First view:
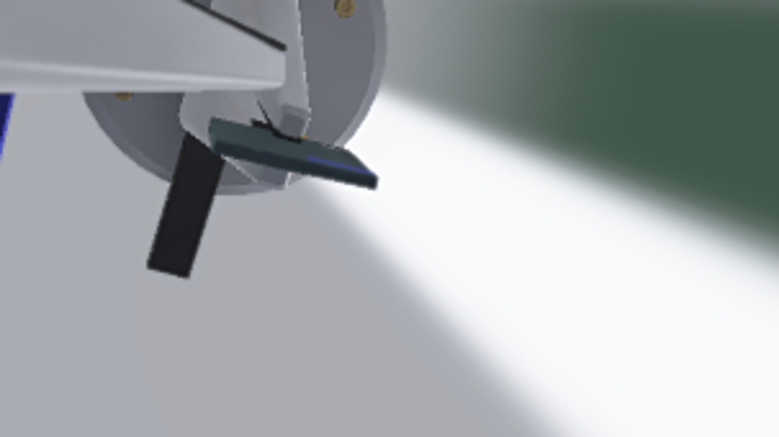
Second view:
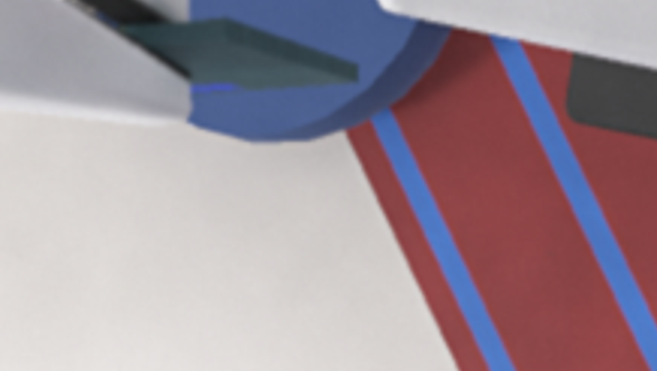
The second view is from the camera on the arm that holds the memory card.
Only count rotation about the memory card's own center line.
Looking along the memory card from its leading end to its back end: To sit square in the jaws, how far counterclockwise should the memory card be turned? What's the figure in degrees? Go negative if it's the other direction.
-4
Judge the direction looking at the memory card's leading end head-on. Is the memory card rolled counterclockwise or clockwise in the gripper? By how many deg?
counterclockwise, 4°
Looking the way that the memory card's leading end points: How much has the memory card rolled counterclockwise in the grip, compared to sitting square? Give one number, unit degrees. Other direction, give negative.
-4
